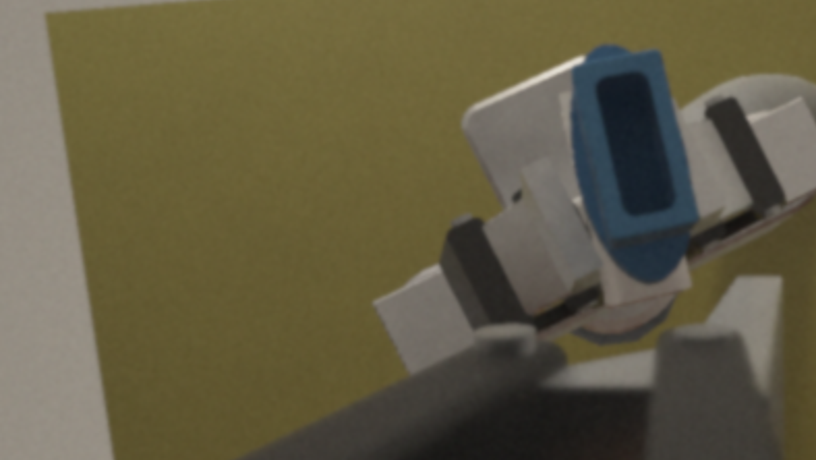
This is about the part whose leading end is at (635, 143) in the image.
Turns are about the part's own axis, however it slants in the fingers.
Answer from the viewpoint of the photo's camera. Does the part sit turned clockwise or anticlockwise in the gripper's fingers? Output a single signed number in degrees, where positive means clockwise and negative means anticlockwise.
14
